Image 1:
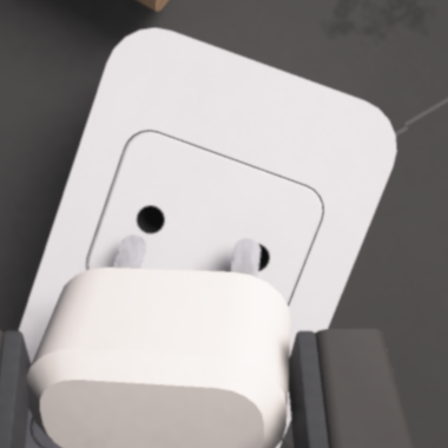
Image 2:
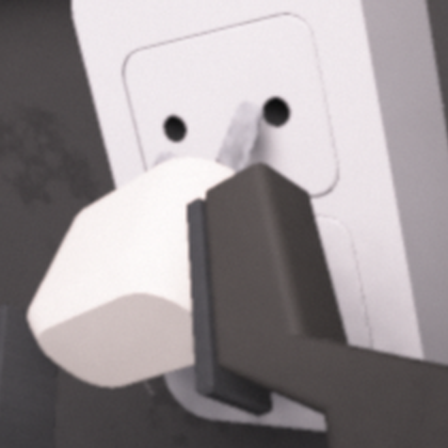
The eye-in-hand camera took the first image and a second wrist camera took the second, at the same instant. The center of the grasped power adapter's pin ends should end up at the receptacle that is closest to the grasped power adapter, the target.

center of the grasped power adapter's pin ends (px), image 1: (190, 245)
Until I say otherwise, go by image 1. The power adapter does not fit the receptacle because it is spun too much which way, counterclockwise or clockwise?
counterclockwise
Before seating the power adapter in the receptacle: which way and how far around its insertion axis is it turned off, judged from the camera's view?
counterclockwise 20°
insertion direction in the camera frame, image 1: [0.06, -0.17, 0.98]
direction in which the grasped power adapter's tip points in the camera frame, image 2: [0.34, -0.73, 0.59]
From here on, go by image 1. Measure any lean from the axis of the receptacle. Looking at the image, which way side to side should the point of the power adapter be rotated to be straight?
Left
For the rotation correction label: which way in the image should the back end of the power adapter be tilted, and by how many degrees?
Right, 6°
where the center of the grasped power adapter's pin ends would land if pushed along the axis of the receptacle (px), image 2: (216, 131)
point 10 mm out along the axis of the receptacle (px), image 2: (191, 135)
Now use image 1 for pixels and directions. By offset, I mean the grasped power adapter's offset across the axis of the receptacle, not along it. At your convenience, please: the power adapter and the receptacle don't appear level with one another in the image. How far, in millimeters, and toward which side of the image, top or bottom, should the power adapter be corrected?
Toward the top, 0.9 mm
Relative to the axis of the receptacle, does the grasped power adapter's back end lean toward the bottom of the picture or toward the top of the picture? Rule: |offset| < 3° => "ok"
down
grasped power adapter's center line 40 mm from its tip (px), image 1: (151, 417)
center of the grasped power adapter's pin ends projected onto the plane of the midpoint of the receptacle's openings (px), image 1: (190, 244)
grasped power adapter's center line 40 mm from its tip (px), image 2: (125, 336)
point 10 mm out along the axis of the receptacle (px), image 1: (202, 244)
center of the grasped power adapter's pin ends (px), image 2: (207, 135)
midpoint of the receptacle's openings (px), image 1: (203, 238)
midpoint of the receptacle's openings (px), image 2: (223, 120)
